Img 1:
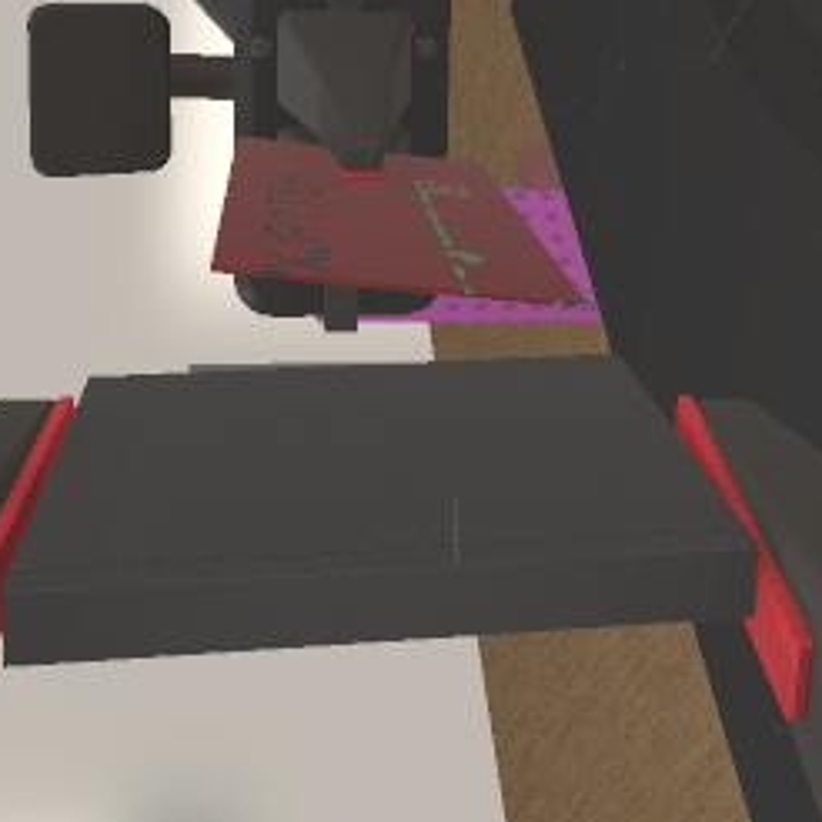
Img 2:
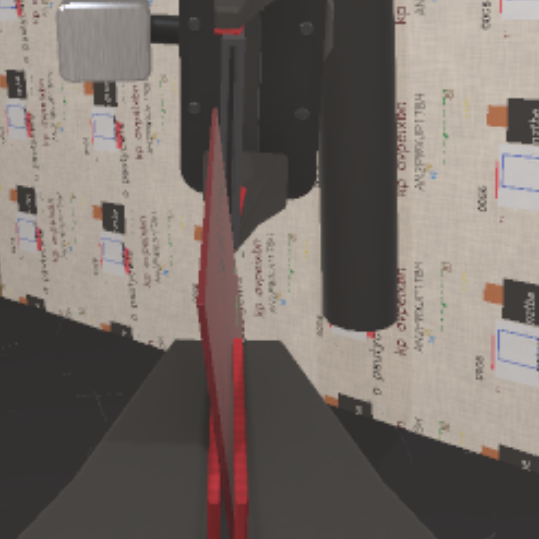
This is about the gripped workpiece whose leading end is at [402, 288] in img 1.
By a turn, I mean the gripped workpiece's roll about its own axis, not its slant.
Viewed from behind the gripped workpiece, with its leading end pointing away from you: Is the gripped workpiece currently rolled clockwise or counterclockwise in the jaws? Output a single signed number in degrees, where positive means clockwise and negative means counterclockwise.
-6.6
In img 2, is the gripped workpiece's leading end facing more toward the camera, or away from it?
Away
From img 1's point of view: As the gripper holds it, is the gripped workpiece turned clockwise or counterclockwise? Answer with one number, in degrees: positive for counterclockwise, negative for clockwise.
-6.6
